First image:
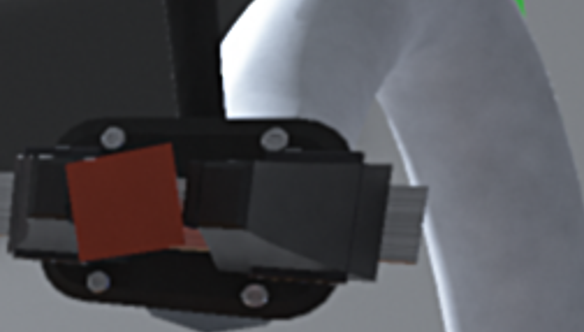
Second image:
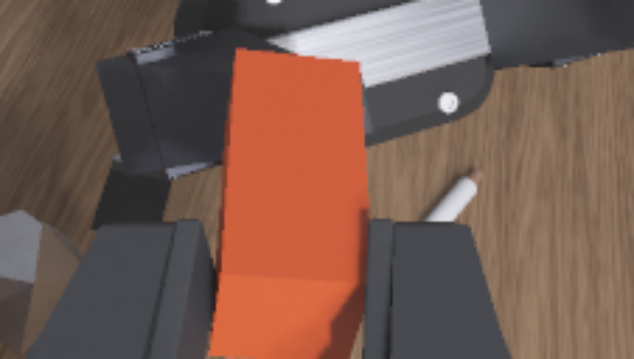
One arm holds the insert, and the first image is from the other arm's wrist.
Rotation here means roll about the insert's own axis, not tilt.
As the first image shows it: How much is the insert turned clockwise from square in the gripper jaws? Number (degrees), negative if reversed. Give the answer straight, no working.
-13
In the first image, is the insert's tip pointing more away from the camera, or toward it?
Toward
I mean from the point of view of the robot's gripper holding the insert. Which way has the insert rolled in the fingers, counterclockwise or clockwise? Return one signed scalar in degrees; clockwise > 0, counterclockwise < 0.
13
